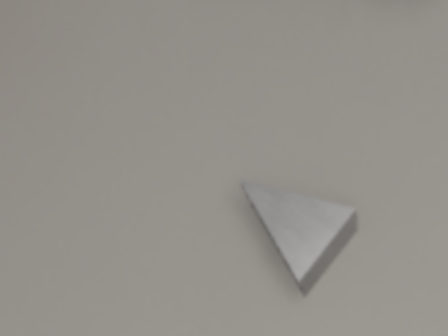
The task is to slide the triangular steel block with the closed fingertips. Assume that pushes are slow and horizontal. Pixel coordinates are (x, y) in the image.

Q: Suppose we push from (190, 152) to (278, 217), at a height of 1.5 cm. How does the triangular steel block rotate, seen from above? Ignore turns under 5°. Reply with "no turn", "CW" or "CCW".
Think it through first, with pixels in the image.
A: In the image, it goes mostly right.
The center of mass is at (301, 233).
The push's line passes through the center of mass.
Pushing right, through the center of mass, slides it with almost no turn.
Answer: no turn
